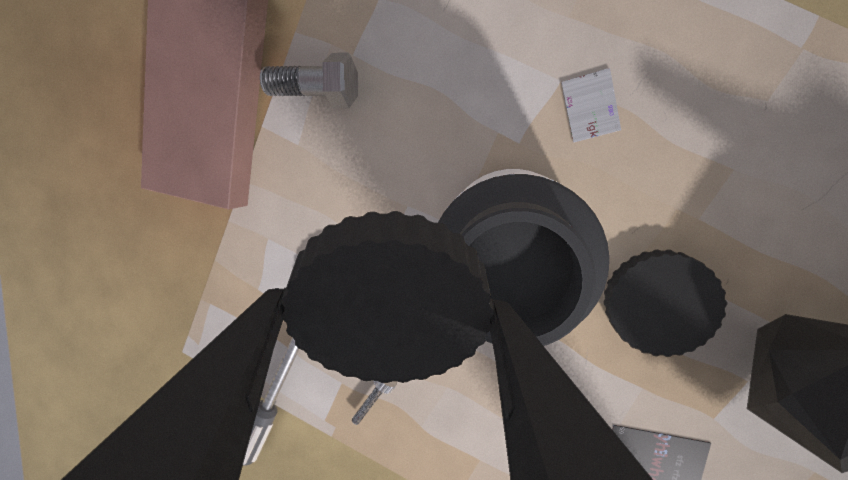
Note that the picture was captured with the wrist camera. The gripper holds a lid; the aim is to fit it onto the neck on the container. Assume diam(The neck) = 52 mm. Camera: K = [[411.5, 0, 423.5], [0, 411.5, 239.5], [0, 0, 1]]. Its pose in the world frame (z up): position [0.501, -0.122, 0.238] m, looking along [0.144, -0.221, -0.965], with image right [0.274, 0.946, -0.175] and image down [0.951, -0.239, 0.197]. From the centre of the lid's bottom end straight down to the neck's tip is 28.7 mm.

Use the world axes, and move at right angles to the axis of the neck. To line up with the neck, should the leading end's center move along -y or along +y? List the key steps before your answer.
Move right ≈ 38.2 mm, along [0.52, 0.86, 0.00]
Move to the far side ≈ -6.3 mm, along [0.86, -0.52, 0.00]
y: 38.2 × 0.86 + -6.3 × -0.52 = 36.1 mm
So: +y
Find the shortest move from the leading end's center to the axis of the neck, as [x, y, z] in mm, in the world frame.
[14.3, 35.9, 0.0]
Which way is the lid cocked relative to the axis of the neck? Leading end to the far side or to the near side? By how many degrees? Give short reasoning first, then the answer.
Leading end at [390, 291]
10 mm back along its center line: [389, 316]
If it were straight, that would be at [381, 302]
The difference has a component of 12.8 px to the far side
At about 3.36 px/mm, that's 12.8 / 3.36 = 3.8 mm
Its tail end leans asin(3.8 / 10) = 22° that way, so its leading end points to the near side
So: 22 degrees to the near side
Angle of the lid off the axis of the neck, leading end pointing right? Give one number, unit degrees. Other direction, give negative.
-16
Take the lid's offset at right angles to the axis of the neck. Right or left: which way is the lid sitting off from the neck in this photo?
left
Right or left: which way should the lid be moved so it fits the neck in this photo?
right
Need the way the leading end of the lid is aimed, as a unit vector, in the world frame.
[-0.47, -0.05, -0.88]
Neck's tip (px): [518, 281]
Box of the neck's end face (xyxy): [448, 211, 593, 347]
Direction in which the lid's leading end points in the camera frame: [-0.02, -0.61, 0.79]
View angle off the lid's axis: 45 degrees
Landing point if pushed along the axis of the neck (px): [410, 266]
